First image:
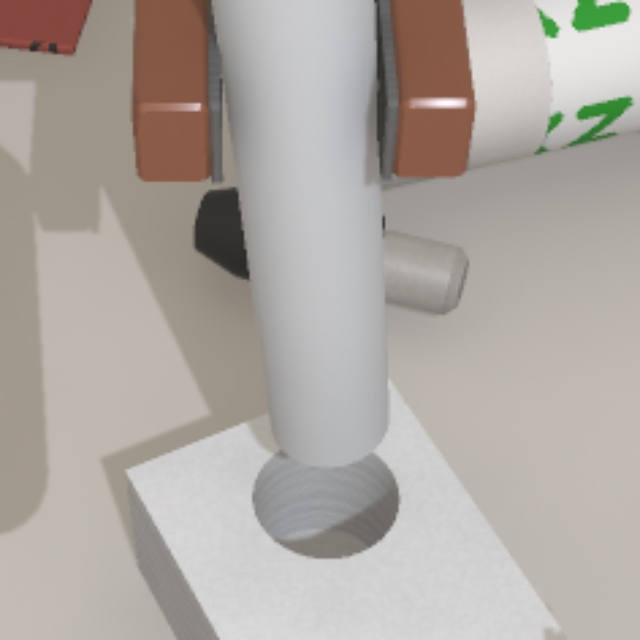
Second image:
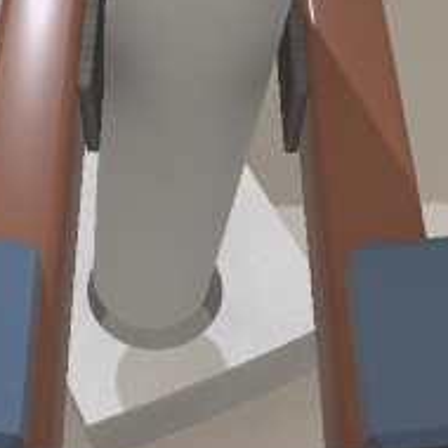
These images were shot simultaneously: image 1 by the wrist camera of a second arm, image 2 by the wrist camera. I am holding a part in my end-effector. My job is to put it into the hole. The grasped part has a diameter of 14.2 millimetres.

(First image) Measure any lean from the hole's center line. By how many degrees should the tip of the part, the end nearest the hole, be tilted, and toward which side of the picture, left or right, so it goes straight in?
5° to the left
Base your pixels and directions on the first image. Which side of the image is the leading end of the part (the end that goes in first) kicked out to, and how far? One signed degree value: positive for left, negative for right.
-5°
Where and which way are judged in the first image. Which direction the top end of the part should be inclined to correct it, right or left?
It should be inclined to the right.
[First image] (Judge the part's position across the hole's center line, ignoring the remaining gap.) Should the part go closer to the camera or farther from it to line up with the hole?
Closer
